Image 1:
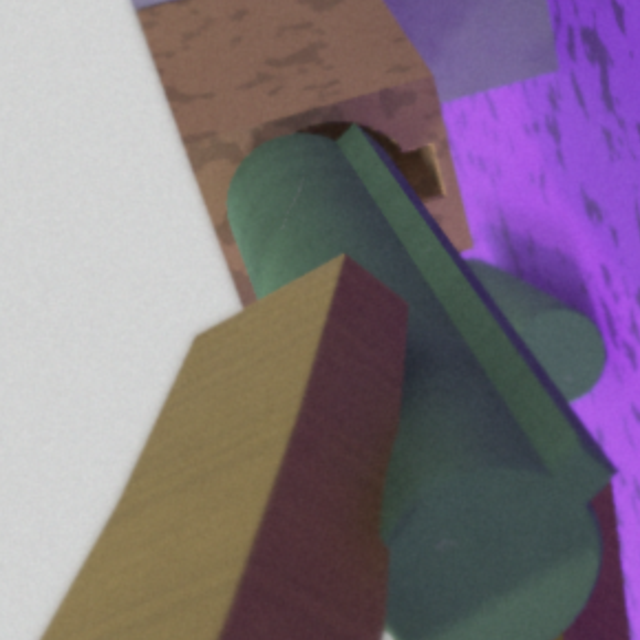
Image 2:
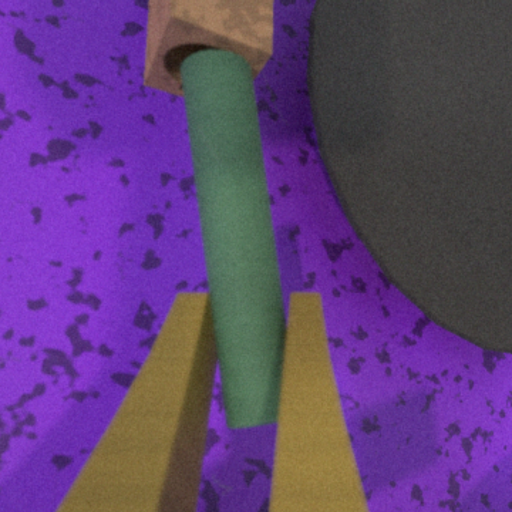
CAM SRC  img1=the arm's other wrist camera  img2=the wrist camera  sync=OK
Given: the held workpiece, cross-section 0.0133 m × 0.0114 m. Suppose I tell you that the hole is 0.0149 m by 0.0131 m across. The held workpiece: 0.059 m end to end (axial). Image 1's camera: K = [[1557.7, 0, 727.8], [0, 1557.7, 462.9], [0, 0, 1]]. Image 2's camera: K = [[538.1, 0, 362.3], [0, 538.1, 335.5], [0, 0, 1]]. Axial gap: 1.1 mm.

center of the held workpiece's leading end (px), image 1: (302, 204)
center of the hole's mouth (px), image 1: (337, 200)
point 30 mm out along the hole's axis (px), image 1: (434, 402)
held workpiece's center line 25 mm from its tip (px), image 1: (360, 317)
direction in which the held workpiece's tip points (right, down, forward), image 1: [-0.38, -0.43, 0.82]
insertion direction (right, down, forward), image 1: [-0.40, -0.57, 0.72]
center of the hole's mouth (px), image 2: (205, 70)
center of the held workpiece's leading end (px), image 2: (216, 69)
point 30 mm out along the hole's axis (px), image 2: (197, 240)
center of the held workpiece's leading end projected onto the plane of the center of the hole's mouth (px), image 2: (216, 63)
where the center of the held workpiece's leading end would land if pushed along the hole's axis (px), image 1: (299, 198)
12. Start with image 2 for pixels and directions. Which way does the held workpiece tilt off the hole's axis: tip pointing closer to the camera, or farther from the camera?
closer
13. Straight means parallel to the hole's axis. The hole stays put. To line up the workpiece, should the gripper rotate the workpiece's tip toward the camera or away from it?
Rotate the tip 3° away from the camera.
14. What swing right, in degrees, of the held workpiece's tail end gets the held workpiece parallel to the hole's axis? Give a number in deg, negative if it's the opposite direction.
-9
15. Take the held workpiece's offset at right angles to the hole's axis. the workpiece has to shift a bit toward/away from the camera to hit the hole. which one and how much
away, 2.4 mm
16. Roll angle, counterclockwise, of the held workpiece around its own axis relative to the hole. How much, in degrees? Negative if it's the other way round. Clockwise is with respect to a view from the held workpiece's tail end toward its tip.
31
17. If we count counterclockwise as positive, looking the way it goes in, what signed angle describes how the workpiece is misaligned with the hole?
31°
